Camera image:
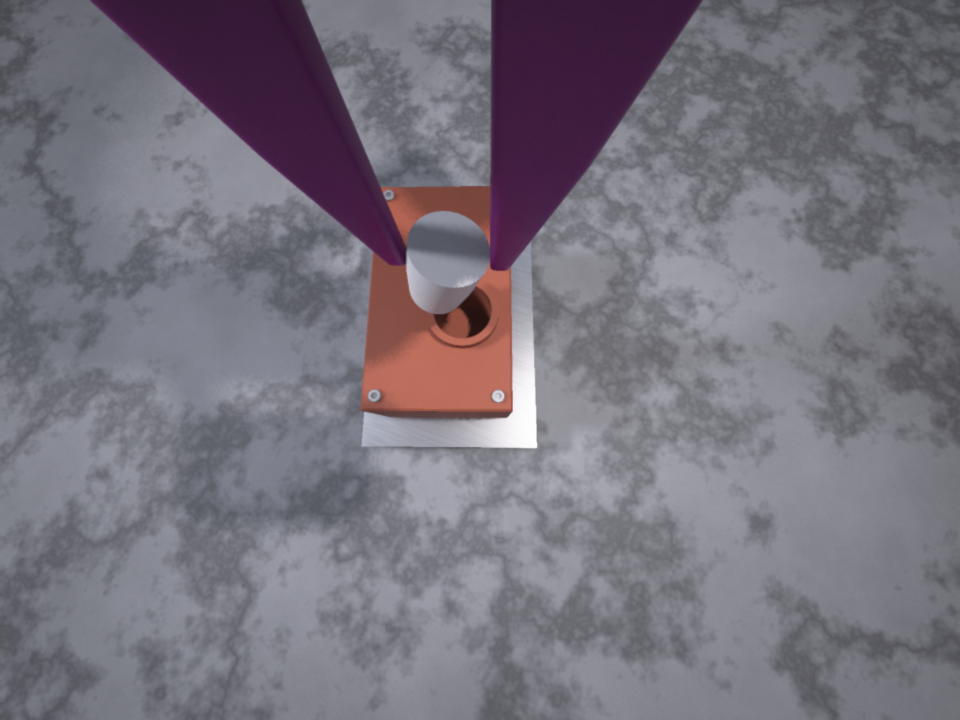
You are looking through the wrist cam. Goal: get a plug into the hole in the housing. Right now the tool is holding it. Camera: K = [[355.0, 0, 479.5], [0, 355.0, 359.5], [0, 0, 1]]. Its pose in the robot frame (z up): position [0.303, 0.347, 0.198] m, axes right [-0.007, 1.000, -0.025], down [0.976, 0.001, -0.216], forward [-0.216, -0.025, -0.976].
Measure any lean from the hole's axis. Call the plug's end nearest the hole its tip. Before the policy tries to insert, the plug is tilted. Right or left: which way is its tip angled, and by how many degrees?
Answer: Left, 16 degrees

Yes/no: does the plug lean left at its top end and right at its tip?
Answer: no

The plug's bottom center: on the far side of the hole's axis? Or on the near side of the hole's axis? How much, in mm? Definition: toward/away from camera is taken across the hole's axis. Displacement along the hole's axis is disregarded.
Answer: 3.7 mm to the far side

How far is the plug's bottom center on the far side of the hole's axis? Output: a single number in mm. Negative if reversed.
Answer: +3.7

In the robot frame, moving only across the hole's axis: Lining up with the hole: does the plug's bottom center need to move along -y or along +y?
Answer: +y

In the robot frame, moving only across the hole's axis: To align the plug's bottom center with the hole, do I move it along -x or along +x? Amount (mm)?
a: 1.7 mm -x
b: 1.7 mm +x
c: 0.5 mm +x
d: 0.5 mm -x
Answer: b

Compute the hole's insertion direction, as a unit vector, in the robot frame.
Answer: [0.00, 0.00, -1.00]

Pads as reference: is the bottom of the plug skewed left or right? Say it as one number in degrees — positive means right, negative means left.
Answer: -16

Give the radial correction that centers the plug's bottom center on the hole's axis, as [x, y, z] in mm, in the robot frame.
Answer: [1.7, 7.4, 0.0]

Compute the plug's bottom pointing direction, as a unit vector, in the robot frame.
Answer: [0.03, -0.27, -0.96]

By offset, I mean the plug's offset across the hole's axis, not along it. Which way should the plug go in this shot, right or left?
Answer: It should go right.
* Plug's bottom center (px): [437, 288]
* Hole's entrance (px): [462, 310]
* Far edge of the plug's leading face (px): [430, 263]
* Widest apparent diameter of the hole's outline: 58 px
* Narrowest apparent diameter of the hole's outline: 55 px
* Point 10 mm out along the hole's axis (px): [460, 300]
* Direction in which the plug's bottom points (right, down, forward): [-0.25, 0.24, 0.94]
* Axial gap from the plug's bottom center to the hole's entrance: 16.5 mm
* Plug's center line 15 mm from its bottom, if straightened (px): [429, 267]
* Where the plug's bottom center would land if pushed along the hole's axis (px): [443, 306]
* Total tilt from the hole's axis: 16 degrees
